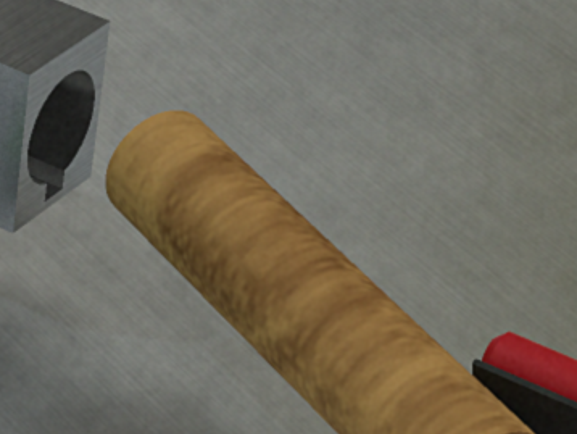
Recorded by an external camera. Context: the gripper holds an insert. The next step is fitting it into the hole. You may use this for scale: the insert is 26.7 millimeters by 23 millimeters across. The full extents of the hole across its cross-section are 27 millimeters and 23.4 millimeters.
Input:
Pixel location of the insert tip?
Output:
(157, 163)

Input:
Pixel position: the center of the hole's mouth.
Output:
(61, 127)

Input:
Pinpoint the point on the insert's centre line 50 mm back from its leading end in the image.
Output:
(301, 304)

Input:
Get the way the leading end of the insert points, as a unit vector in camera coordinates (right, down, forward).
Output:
[-0.44, -0.61, 0.66]

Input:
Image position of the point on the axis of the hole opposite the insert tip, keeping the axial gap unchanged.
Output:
(152, 166)

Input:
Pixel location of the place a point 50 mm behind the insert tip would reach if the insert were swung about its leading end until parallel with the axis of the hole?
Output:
(387, 260)

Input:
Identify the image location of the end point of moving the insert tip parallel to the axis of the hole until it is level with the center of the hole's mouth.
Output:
(66, 125)

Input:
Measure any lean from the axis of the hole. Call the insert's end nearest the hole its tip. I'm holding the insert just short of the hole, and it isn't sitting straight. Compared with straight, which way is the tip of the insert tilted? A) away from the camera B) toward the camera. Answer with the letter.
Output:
A

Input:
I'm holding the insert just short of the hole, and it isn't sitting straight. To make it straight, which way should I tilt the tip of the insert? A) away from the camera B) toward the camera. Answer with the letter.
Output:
B

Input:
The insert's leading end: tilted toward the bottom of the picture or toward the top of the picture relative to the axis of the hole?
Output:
Up

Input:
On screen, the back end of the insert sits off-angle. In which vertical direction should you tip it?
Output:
Up

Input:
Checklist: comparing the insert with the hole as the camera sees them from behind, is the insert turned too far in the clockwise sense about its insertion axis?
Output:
No

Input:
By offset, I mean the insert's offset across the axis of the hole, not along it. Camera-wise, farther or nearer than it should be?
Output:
Farther

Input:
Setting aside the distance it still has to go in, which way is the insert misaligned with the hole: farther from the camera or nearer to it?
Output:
Farther

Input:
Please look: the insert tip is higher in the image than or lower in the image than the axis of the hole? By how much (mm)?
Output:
Higher, 1 mm

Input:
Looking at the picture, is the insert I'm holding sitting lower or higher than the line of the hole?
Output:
higher
